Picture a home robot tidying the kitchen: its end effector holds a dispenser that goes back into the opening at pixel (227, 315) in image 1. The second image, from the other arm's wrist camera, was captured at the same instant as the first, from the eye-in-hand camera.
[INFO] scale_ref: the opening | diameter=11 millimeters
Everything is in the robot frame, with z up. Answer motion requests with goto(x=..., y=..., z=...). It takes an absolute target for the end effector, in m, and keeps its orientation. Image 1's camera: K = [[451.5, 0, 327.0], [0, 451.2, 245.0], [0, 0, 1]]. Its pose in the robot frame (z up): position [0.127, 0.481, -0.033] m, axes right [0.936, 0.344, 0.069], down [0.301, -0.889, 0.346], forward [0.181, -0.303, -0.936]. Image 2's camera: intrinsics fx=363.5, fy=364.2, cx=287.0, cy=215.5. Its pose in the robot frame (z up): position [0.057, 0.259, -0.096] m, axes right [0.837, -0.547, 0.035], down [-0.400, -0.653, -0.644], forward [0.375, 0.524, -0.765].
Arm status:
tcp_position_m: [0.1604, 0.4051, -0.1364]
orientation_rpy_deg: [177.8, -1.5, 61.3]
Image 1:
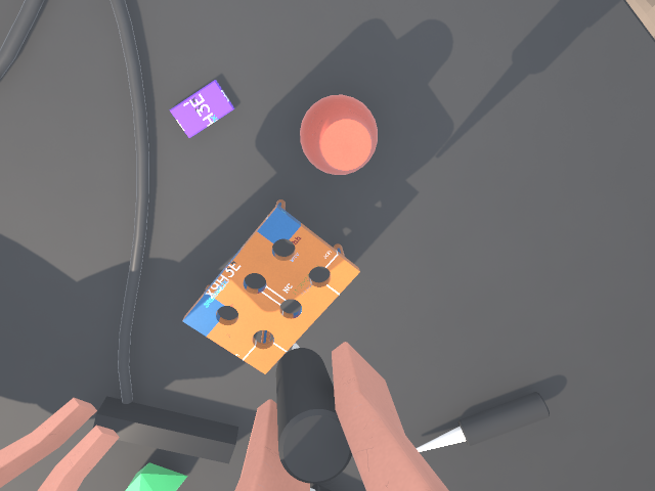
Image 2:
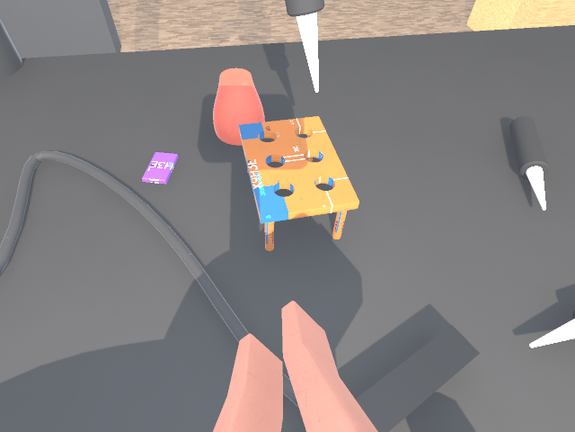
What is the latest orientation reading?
[177.8, -1.5, 61.3]
